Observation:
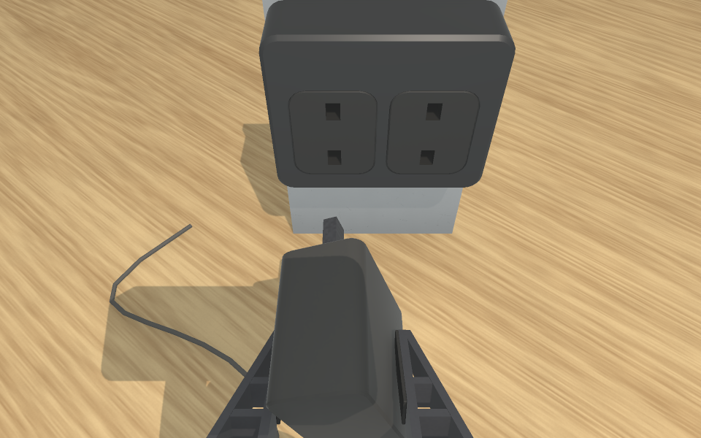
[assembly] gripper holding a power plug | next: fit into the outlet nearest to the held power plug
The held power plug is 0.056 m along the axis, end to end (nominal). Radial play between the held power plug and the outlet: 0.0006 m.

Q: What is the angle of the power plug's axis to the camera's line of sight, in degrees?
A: 52
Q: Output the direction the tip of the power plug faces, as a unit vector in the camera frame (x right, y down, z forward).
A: [0.00, -0.75, 0.66]
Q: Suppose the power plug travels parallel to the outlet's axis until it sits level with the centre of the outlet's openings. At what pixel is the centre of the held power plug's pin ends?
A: (347, 134)
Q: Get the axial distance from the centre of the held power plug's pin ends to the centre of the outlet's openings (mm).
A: 53.0
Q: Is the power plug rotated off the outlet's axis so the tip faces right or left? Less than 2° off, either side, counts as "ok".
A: ok
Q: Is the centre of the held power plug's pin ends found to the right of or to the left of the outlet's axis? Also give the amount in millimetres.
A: 5.0 mm right
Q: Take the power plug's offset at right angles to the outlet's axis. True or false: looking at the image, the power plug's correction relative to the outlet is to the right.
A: False
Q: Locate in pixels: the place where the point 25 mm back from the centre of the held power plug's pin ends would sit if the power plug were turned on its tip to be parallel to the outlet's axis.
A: (345, 317)
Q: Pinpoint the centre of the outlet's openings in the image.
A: (333, 135)
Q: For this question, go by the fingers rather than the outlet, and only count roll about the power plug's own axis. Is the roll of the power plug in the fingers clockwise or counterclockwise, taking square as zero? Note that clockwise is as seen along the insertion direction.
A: Counterclockwise
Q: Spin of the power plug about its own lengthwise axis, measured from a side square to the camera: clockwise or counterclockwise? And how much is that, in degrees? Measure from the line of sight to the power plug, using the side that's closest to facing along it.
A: 20° counterclockwise
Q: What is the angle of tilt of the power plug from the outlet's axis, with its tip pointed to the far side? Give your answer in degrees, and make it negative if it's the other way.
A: 0
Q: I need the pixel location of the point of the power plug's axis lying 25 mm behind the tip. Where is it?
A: (345, 317)
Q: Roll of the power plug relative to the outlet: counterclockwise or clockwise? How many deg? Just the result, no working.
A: 19° counterclockwise
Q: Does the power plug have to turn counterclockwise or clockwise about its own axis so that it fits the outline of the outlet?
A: Clockwise
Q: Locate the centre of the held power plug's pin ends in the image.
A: (346, 245)
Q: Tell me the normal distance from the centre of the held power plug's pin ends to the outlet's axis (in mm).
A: 5.1
